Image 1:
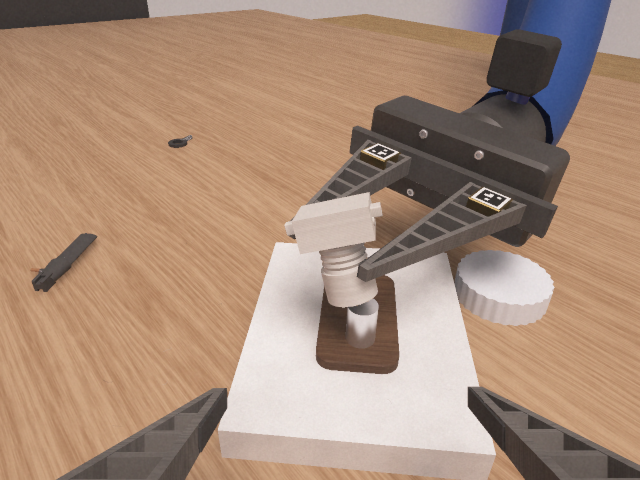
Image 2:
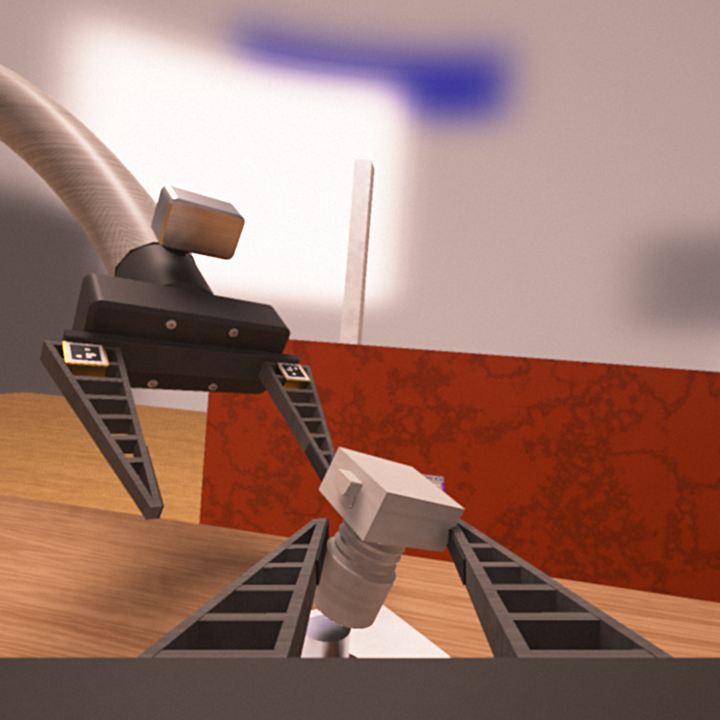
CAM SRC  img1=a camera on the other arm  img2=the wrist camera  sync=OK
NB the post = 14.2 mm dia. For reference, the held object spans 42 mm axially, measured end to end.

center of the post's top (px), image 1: (363, 305)
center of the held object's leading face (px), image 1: (352, 295)
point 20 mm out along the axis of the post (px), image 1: (366, 269)
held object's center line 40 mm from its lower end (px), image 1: (333, 210)
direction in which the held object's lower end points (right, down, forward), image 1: [0.23, 0.93, 0.28]
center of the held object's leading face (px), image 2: (340, 601)
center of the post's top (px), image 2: (326, 627)
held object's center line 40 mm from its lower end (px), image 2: (398, 483)
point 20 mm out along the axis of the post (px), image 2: (331, 560)
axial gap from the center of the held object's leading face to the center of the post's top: 6 mm
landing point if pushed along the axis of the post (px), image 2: (338, 621)
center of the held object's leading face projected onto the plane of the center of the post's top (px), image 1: (352, 306)
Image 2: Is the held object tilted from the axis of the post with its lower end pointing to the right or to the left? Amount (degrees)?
left, 20.8°
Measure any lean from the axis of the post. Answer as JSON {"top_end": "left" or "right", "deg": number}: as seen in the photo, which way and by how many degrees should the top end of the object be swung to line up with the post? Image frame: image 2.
{"top_end": "left", "deg": 20.8}
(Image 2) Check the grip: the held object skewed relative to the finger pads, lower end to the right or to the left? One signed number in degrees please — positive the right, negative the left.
-26.1
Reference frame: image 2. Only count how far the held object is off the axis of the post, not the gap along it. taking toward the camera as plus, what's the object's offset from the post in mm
-4 mm
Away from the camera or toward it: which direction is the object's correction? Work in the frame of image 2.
Toward the camera.
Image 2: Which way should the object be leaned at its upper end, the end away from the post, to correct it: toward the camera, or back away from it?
Back away from it
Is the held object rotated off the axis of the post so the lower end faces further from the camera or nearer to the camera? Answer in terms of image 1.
nearer
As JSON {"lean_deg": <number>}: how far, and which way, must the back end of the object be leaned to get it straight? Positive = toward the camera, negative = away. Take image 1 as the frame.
{"lean_deg": 14.0}
